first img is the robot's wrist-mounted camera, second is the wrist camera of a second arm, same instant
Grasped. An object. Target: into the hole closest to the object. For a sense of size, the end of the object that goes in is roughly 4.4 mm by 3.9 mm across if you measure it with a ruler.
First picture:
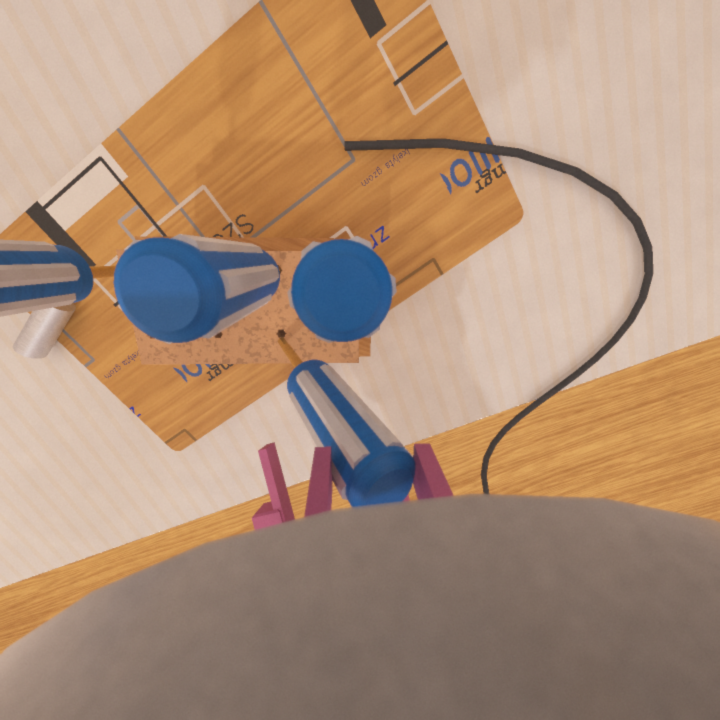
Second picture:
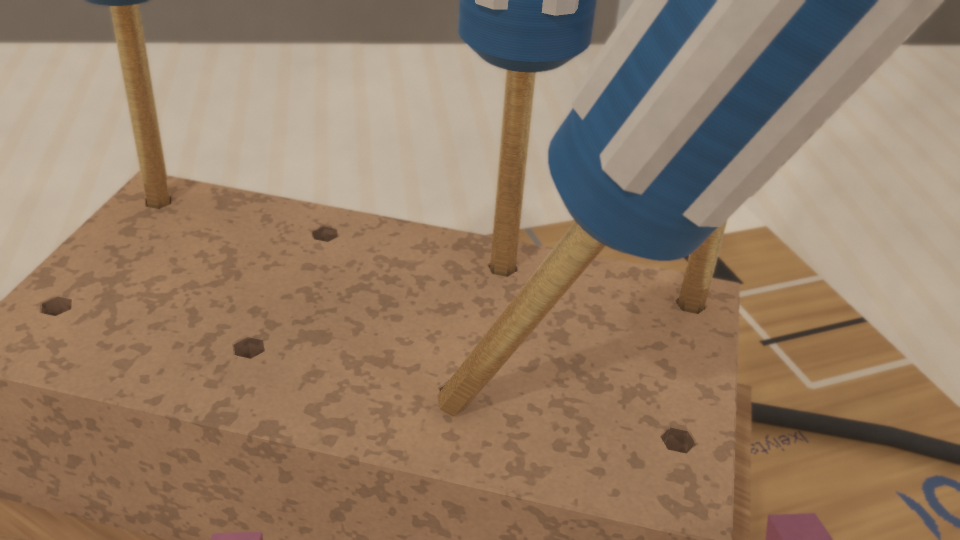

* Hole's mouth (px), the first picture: (281, 333)
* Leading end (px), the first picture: (281, 340)
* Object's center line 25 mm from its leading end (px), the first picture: (295, 359)
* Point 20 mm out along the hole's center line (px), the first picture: (273, 343)
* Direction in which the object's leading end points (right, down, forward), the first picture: [-0.45, -0.39, 0.81]
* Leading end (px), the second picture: (449, 403)
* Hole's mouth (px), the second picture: (455, 391)
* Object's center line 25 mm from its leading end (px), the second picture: (530, 306)
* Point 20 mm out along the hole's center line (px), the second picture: (462, 283)
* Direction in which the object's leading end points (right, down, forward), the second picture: [-0.42, 0.58, 0.70]
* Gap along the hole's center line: 0.9 mm
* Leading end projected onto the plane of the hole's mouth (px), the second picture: (449, 408)
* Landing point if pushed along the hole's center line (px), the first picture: (281, 340)

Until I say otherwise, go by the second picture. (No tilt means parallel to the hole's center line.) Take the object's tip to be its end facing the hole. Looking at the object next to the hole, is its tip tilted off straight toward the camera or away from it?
Its tip is tilted off away from the camera.

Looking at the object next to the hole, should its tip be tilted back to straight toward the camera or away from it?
Its tip should be tilted back toward the camera.

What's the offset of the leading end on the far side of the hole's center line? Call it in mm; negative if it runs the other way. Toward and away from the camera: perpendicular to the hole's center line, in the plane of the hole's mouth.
-3.5

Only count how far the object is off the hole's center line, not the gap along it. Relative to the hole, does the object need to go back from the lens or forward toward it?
Back from the lens, 3.5 mm.

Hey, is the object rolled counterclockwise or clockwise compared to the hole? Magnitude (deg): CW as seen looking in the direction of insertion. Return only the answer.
Clockwise, 1 degree

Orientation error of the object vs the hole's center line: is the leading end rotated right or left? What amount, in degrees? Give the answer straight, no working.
Left, 22 degrees

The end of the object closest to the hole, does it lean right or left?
It leans left.

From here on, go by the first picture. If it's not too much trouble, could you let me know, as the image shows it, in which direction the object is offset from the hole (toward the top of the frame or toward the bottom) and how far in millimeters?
Toward the bottom of the frame, 3.6 mm

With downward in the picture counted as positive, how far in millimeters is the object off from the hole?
+3.6 mm
